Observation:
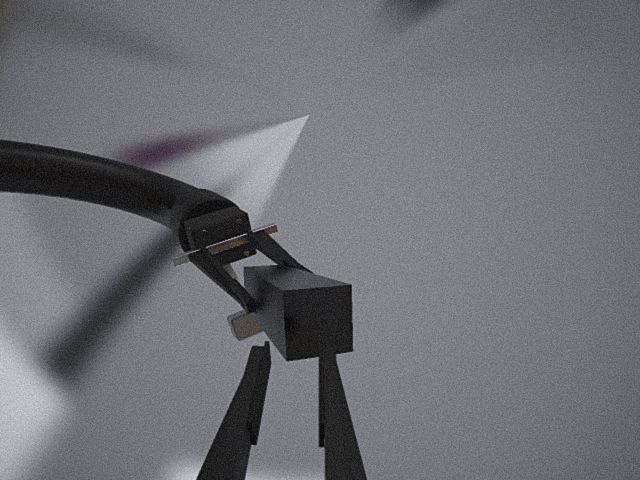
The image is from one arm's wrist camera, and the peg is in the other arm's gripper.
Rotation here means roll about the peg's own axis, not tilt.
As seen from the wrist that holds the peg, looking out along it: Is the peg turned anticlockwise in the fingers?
yes
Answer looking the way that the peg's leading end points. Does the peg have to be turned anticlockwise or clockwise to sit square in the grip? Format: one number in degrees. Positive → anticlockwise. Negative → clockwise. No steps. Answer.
-16
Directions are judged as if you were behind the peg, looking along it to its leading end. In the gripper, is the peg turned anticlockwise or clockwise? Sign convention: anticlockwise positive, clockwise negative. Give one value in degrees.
16
